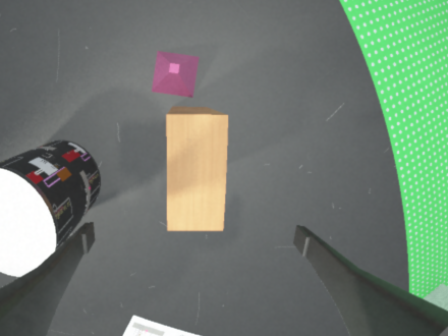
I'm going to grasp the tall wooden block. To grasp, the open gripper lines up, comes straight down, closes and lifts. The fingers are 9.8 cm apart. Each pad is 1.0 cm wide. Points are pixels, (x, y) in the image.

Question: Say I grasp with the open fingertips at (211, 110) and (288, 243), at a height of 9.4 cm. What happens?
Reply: A finger hits the tall wooden block on the way in.
